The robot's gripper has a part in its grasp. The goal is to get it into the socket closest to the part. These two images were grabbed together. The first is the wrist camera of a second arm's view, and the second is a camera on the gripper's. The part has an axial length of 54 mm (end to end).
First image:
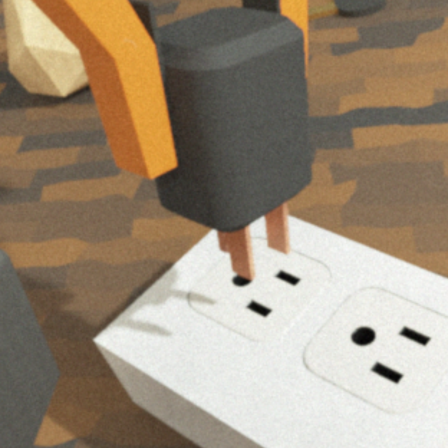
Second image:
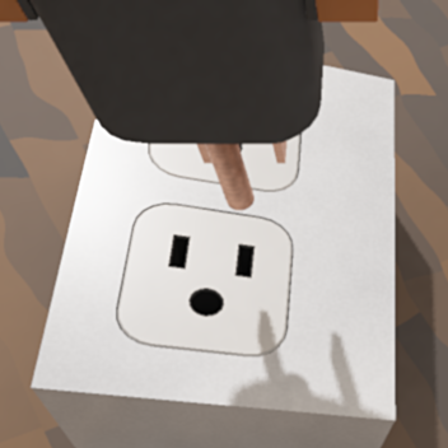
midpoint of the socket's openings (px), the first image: (258, 285)
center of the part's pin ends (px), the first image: (246, 256)
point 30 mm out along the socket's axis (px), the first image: (232, 203)
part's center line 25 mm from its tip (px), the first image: (234, 162)
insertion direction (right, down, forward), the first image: [0.14, 0.66, 0.74]
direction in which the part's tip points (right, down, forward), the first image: [0.04, 0.80, 0.60]
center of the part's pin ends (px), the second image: (244, 174)
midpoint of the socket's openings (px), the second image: (209, 277)
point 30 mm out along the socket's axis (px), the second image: (196, 153)
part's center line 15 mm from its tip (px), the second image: (219, 96)
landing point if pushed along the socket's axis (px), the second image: (245, 252)
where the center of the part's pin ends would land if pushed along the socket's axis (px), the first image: (263, 310)

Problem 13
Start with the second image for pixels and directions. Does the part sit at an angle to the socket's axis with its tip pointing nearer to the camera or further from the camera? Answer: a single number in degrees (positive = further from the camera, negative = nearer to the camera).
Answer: 0

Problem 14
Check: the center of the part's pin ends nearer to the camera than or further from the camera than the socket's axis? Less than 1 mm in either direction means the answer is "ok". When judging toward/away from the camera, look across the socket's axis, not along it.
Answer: further

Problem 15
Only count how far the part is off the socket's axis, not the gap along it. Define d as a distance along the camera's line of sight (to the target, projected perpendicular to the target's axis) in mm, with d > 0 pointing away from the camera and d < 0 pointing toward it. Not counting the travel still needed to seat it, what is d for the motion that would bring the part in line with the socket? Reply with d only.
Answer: -6.1

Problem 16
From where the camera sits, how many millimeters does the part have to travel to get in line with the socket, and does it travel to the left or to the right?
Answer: 7.2 mm, to the left

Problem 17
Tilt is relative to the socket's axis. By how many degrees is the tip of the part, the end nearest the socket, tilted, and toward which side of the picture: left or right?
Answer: 13° to the right

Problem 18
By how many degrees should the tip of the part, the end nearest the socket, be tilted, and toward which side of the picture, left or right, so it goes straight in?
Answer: 13° to the left

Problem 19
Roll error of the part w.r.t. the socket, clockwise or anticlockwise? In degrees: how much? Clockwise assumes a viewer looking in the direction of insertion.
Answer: 0°

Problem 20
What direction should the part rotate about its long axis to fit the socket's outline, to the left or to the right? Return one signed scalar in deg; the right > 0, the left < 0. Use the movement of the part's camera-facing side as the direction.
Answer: 0

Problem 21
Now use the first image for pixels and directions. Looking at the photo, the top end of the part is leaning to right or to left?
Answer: right

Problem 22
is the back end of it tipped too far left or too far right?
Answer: right
